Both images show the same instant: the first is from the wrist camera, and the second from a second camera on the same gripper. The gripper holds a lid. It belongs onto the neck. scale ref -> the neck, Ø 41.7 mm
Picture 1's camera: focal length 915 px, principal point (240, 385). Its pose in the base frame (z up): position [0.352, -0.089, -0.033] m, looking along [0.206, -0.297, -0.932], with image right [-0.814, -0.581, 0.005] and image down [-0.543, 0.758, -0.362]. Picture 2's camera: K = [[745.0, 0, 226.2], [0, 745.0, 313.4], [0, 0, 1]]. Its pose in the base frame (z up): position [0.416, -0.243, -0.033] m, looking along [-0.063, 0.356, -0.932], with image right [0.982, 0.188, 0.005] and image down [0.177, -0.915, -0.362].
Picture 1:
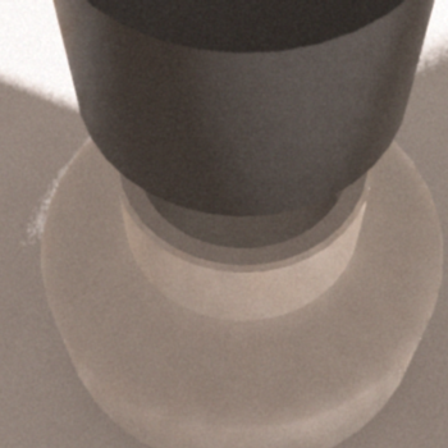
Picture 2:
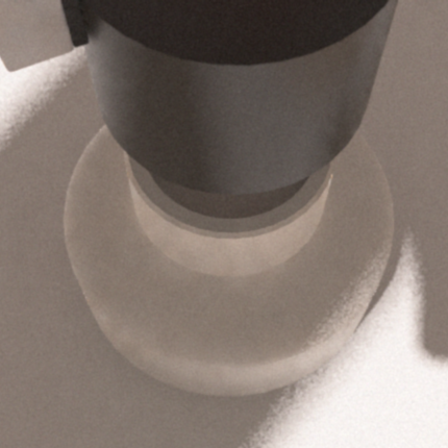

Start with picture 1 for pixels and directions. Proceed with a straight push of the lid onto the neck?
Yes. It's lined up and straight, so push it straight on.
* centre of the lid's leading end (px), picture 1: (242, 73)
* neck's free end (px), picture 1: (243, 154)
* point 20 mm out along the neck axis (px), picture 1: (244, 69)
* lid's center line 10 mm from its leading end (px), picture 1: (243, 21)
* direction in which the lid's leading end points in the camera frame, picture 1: [-0.01, 0.36, 0.93]
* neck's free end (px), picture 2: (230, 141)
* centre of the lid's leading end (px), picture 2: (232, 75)
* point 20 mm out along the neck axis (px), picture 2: (231, 73)
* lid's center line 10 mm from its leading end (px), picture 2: (233, 34)
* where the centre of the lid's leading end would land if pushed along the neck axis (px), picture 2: (231, 140)
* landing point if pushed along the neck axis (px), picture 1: (241, 154)

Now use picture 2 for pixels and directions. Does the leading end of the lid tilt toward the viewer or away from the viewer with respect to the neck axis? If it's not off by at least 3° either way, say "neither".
neither
